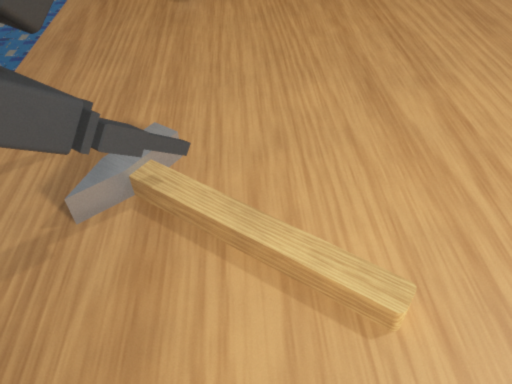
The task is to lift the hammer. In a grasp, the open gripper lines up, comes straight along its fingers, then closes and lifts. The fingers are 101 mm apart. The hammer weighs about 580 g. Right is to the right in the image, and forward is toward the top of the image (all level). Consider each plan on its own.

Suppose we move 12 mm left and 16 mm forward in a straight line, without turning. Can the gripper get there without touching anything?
Yes.

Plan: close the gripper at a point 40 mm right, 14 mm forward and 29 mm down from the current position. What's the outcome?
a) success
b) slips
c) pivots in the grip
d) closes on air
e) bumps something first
c

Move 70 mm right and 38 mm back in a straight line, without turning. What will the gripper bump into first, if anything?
Nothing

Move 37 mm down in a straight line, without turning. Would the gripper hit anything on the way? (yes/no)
yes

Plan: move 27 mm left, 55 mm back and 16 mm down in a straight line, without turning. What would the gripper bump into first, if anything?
Nothing
